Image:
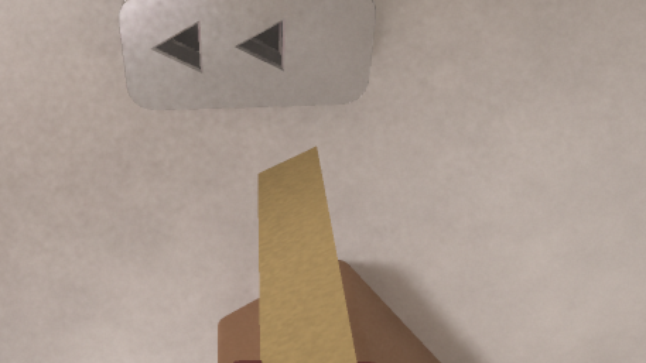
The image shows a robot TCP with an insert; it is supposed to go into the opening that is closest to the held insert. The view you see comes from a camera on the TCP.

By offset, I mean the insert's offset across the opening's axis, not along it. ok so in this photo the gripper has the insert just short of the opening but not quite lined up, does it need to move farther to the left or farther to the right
farther to the left
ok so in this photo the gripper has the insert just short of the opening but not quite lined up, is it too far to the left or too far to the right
too far to the right
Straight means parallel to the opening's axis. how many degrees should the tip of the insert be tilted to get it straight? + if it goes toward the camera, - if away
+4°
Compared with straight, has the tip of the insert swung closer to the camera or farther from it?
farther
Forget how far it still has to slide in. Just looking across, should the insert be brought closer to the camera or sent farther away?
closer
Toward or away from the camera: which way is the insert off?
Away from the camera
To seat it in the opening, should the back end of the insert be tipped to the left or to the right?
right
